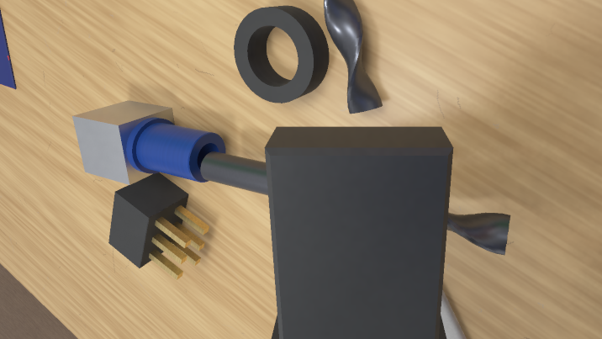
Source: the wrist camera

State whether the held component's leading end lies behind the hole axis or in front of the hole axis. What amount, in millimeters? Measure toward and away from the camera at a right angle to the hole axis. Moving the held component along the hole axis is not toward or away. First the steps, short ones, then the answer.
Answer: Leading end at (209, 165), hole at (208, 157)
Gap along the axis ≈ 3.7 mm
Pushed straight in, it lands at (202, 163)
Its miss has a component of 3.5 px toward the viewer
Scale that way ≈ 1.61 px/mm
Offset = 3.5 / 1.61 = 2.2 mm
=> 2.2 mm in front
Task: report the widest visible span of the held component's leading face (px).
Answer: 24
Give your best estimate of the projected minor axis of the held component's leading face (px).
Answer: 16
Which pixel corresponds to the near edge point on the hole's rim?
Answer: (198, 155)
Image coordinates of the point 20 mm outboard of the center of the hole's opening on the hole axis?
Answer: (244, 165)
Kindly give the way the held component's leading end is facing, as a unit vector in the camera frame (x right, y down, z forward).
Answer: [-0.91, -0.13, 0.40]
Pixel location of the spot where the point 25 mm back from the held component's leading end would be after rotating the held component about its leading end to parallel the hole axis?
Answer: (255, 176)
